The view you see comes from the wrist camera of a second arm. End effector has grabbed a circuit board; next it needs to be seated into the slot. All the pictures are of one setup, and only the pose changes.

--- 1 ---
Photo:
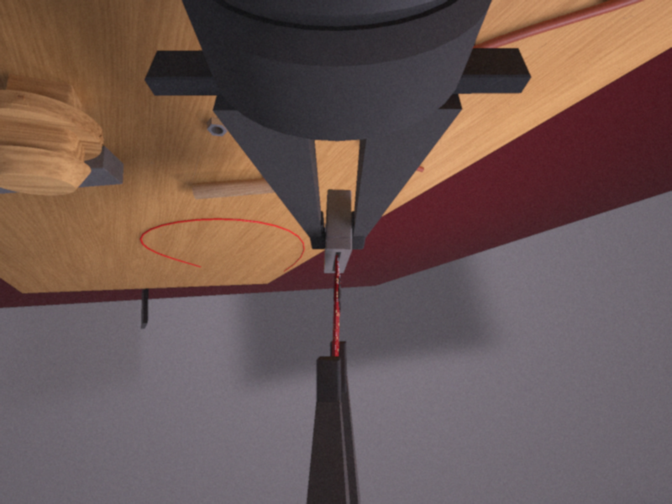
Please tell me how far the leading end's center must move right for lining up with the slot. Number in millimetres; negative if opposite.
-1.6

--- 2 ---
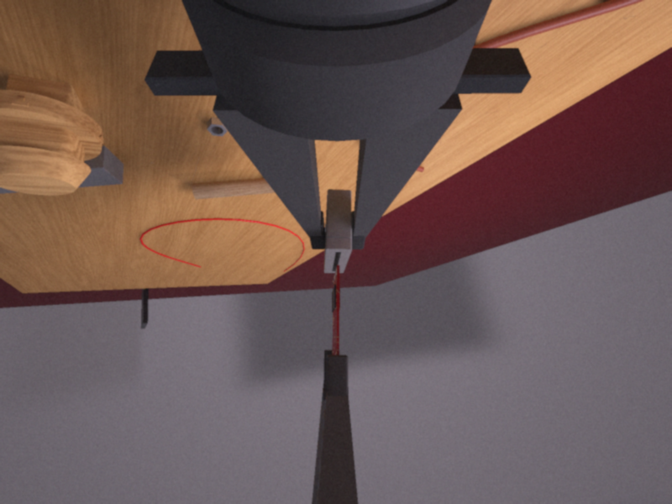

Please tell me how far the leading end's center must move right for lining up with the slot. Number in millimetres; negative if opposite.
0.0

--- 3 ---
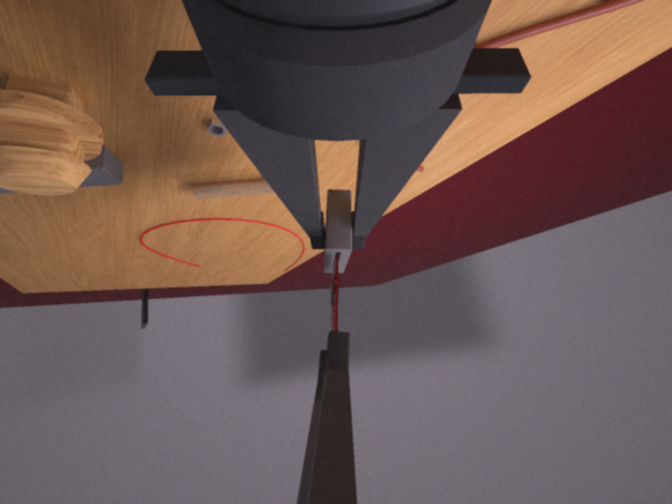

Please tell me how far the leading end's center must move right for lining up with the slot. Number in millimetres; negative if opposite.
0.8

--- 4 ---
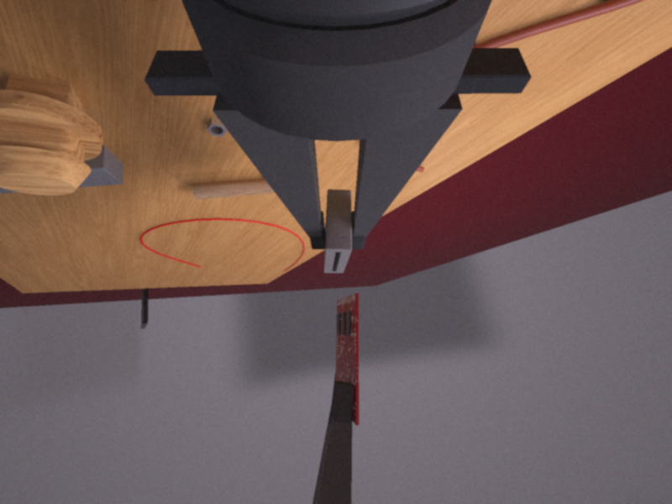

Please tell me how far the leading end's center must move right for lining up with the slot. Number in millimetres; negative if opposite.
-7.2

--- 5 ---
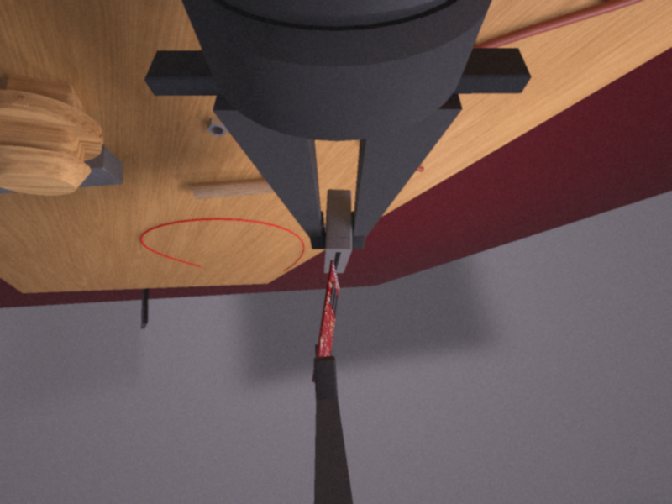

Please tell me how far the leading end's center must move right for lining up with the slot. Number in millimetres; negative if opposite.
0.3
